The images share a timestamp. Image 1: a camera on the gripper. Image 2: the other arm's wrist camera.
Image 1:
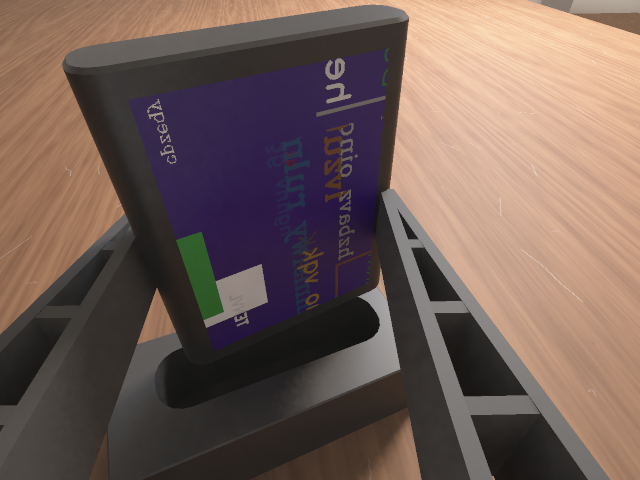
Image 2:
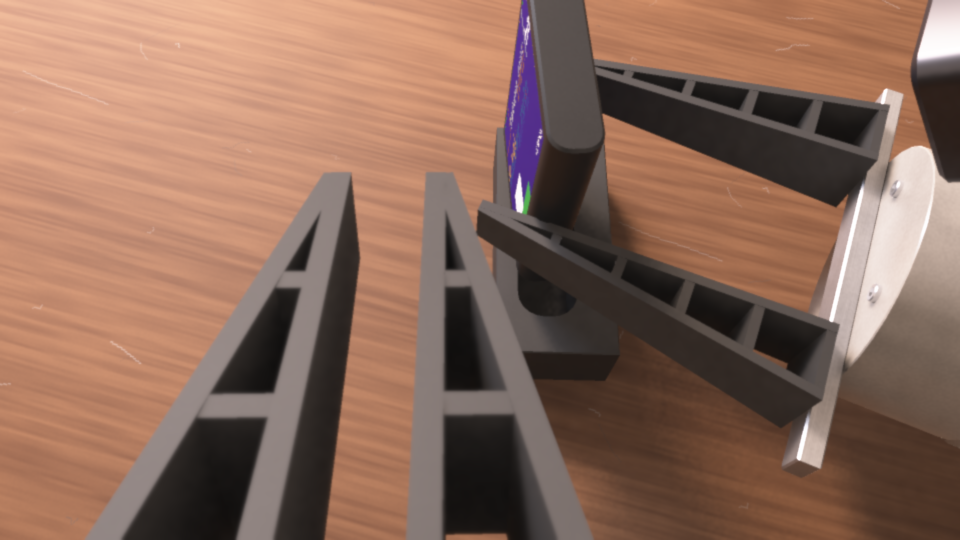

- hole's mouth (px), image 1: [274, 344]
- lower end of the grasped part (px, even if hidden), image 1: [288, 308]
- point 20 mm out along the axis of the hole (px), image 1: [270, 298]
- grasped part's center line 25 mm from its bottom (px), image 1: [281, 247]
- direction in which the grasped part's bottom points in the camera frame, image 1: [0.02, 0.75, 0.66]
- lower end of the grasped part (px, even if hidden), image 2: [529, 196]
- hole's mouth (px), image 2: [545, 224]
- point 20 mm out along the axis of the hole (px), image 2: [552, 192]
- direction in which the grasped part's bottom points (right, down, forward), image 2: [-0.05, 0.41, 0.91]
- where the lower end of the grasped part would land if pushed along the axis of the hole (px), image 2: [528, 207]
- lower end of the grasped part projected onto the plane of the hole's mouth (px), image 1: [288, 323]
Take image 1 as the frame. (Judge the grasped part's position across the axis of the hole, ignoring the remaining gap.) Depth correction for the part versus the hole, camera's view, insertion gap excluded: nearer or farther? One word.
nearer
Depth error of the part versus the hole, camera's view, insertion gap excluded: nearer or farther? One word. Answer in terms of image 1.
farther
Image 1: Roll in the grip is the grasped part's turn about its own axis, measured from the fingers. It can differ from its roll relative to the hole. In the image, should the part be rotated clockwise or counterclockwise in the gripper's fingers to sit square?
clockwise
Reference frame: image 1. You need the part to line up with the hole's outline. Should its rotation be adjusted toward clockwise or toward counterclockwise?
It should be adjusted toward clockwise.
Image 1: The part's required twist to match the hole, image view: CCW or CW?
CW
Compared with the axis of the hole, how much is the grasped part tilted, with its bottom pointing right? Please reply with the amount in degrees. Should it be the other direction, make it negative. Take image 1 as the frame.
2.2
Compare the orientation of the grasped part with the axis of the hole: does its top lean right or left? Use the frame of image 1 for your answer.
left
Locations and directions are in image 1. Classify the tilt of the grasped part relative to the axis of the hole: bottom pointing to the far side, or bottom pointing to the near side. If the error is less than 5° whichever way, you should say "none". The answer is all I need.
none
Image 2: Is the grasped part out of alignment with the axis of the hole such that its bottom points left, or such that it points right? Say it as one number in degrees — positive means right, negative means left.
-1.2
